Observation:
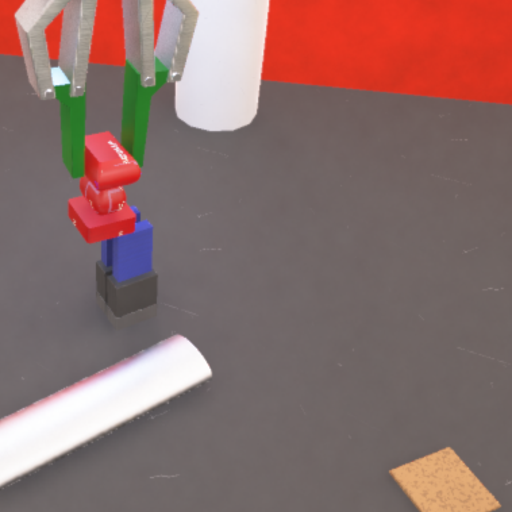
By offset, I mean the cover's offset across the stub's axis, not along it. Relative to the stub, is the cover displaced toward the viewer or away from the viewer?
Toward the viewer

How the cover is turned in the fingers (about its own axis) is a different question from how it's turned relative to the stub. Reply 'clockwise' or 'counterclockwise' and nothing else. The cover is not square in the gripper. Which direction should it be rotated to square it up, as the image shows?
clockwise

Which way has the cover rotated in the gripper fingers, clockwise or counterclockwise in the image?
Counterclockwise

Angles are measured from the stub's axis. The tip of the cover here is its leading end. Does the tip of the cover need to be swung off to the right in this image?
Yes.

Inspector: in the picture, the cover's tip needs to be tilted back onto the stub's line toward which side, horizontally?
Right

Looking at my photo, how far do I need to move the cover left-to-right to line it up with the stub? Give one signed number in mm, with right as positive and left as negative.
+14.7 mm
